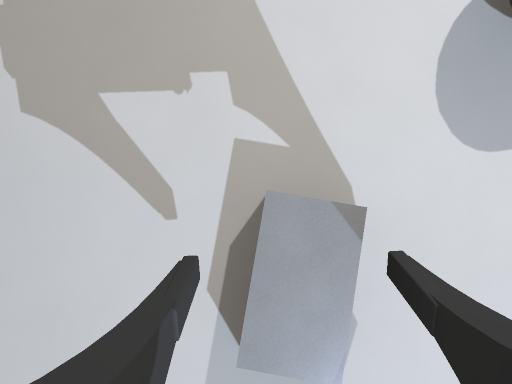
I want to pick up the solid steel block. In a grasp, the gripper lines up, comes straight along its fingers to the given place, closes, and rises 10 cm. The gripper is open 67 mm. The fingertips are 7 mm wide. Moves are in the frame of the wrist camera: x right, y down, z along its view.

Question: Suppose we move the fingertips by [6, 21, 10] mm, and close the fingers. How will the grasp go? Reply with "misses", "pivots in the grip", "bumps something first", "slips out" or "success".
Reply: success

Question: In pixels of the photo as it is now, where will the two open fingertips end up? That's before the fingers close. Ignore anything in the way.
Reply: [219, 316] and [392, 312]

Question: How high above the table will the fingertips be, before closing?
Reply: 7 mm
